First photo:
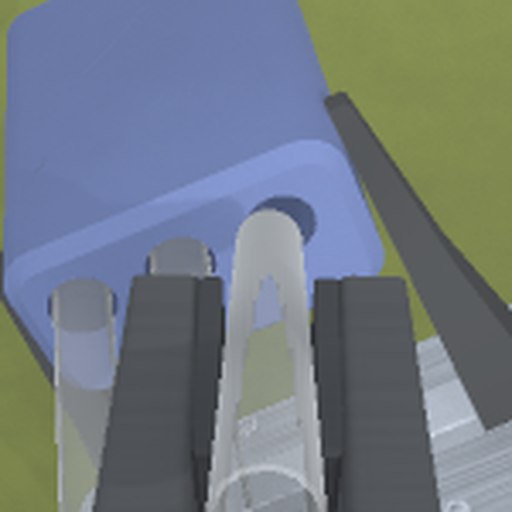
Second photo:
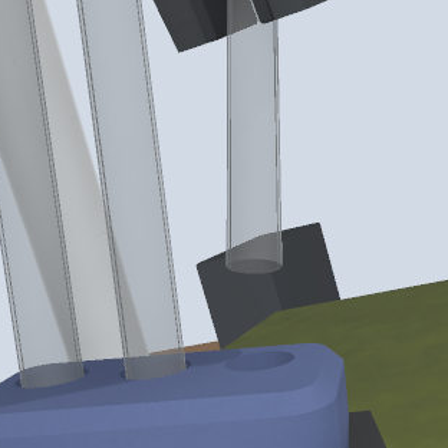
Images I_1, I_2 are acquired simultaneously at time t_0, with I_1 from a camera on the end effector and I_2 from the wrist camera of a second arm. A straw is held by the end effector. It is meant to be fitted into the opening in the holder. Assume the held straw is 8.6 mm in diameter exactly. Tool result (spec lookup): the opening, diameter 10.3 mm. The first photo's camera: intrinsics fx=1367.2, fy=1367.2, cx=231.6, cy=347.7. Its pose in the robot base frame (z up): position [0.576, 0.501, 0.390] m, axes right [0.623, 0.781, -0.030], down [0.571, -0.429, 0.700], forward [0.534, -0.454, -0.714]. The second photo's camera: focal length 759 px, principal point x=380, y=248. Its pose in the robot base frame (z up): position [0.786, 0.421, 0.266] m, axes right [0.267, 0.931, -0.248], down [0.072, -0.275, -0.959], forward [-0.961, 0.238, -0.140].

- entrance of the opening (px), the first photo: x=280, y=225
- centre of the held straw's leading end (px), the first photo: x=268, y=242
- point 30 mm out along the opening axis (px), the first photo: x=315, y=362
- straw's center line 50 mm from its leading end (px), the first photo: x=267, y=360
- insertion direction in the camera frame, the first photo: [-0.12, -0.64, 0.76]
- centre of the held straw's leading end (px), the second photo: x=254, y=266
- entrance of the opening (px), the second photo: x=259, y=360
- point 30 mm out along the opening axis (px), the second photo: x=238, y=158
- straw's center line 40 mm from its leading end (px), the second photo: x=252, y=41
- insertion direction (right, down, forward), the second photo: [0.08, 0.99, 0.13]
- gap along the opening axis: 13.0 mm
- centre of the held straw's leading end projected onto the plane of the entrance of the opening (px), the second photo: x=263, y=347
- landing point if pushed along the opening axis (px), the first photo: x=255, y=187
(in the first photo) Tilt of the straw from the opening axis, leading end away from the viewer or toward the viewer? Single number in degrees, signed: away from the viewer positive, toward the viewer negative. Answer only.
24
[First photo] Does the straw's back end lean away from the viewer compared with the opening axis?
no
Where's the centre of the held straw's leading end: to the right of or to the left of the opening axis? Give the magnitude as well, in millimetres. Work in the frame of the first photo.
left, 2.1 mm
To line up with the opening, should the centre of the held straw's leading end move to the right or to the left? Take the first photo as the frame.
right
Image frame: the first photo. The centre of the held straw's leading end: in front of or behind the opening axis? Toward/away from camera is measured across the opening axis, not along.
in front
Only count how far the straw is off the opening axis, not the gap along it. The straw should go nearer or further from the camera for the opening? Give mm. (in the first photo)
Further, 7.4 mm.
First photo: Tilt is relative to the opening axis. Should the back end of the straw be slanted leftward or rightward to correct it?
It should be slanted rightward.
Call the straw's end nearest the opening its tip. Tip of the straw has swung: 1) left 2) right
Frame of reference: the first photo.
2
